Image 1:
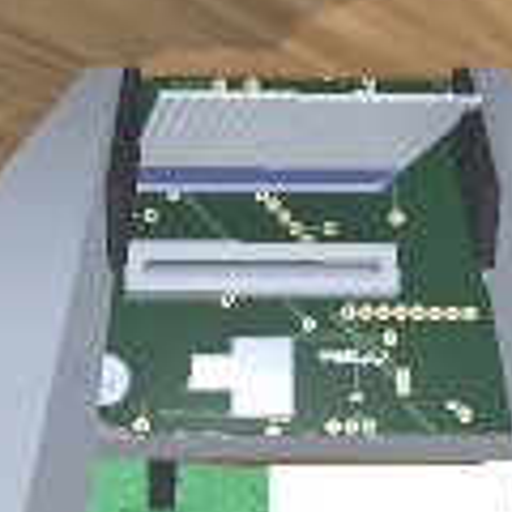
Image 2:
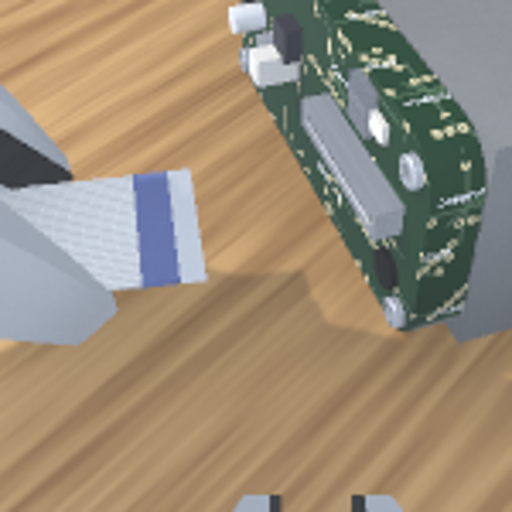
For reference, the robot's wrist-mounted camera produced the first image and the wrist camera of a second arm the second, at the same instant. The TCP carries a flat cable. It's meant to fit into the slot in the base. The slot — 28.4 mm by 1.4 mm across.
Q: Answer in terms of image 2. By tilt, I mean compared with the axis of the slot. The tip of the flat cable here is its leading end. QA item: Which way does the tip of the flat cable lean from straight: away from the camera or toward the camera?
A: The tip leans 8° toward the camera.
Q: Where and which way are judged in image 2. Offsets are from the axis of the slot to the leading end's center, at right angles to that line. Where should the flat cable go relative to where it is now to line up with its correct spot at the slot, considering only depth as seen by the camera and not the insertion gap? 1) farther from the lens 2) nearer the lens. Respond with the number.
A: 2
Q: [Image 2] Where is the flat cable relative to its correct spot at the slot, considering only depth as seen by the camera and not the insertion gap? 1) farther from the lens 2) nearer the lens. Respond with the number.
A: 1
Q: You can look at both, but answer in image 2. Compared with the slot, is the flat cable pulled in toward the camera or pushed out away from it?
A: Pushed out
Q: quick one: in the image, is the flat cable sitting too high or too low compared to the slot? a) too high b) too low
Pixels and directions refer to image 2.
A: b
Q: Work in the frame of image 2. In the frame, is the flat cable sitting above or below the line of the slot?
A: Below
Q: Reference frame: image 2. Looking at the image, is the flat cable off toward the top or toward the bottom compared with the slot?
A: It's off toward the bottom of the image.
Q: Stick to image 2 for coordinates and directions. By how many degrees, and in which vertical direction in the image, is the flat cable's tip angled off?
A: 7° down
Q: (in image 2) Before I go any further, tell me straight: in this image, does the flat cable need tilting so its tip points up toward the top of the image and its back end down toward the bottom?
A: Yes
